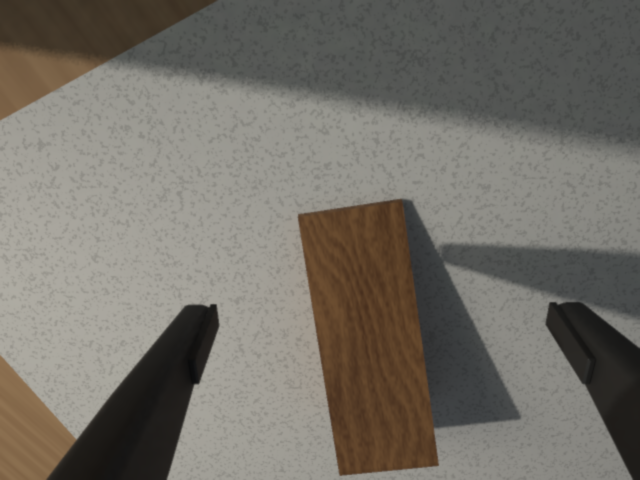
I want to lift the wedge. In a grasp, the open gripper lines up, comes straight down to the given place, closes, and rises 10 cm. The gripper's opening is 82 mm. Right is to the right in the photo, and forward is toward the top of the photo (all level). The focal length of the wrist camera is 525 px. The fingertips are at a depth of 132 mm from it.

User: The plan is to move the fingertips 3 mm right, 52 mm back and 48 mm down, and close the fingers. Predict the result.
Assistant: It's held firmly, and lifts cleanly.

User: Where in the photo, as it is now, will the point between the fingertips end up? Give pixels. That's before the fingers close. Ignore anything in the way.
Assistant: (371, 359)

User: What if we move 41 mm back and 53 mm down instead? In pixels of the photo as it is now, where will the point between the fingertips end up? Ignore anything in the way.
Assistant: (364, 326)

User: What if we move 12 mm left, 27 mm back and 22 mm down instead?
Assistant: (331, 346)

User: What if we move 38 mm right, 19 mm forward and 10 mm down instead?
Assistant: (534, 228)

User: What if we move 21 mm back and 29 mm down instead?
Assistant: (370, 318)

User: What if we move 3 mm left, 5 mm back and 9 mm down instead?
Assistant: (366, 310)
